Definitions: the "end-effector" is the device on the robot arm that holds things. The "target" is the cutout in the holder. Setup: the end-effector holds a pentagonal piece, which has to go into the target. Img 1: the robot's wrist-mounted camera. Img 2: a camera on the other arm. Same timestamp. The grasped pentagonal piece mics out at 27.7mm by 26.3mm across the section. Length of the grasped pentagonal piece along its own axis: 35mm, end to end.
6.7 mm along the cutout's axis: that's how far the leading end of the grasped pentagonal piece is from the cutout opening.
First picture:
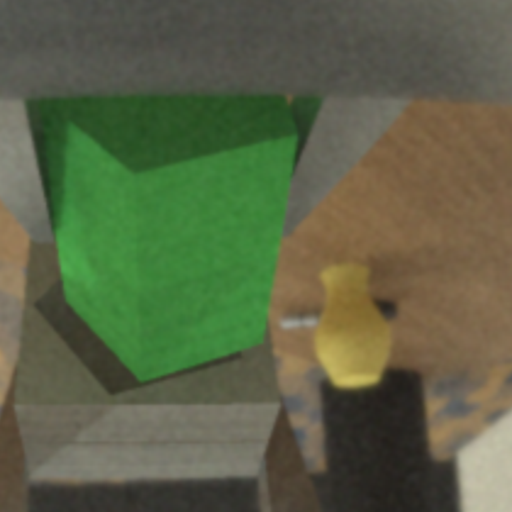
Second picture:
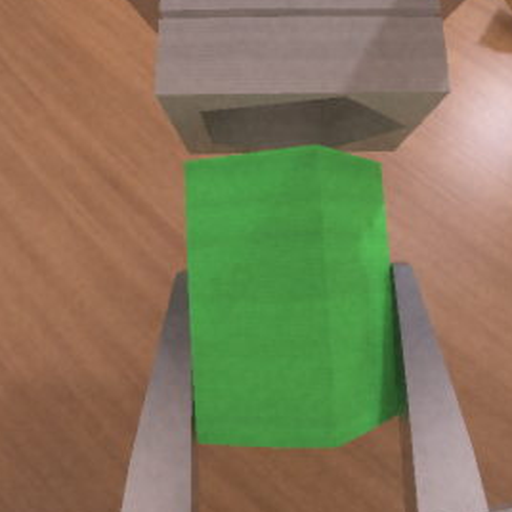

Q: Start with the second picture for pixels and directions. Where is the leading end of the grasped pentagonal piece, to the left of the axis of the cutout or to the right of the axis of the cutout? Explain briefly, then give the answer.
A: Leading end at (277, 169), cutout at (297, 128)
Gap along the axis ≈ 6.7 mm
Pushed straight in, it lands at (276, 122)
Its miss has a component of 21.0 px left
Scale that way ≈ 6.89 px/mm
Offset = 21.0 / 6.89 = 3.0 mm
So: Left
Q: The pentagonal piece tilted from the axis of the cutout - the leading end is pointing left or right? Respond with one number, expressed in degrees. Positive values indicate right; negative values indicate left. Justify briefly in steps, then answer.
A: Leading end at (277, 169)
30 mm back along its center line: (290, 386)
If it were straight, that would be at (280, 386)
The difference has a component of 9.6 px right
At about 7.48 px/mm, that's 9.6 / 7.48 = 1.3 mm
Its rear end leans asin(1.3 / 30) = 2° that way, so its leading end points left
So: -2
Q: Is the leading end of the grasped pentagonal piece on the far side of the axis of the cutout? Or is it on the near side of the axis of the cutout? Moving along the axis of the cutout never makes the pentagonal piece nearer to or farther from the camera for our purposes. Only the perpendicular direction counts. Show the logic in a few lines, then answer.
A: The second picture: leading end at (277, 169), cutout at (297, 128)
The first picture: leading end at (170, 296), cutout at (145, 304)
Let g be the gap along the axis, d the offset away from the second picture's camera, and s the offset to the right in the second picture
s ≈ -3.0 mm
In the second picture it looks 5.5 mm out along the axis: 0.97 g + 0.24 d = 5.5
In the first picture it looks 1.3 mm out along the axis: 0.63 g + 0.77 d - 0.08 s = 1.3
Solving: g = 6.7 mm, d = -4.1 mm
So: Near side
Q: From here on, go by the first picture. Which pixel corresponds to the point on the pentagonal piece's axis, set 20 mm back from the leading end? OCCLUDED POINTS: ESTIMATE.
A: (172, 191)
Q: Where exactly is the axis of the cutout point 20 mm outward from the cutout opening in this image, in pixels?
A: (149, 207)
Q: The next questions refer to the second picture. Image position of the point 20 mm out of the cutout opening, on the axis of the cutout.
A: (301, 265)
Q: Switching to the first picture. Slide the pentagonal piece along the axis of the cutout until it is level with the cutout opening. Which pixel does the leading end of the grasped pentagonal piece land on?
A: (168, 325)
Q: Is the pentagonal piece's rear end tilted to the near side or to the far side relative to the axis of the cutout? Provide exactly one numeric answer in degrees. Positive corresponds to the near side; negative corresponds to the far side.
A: 1
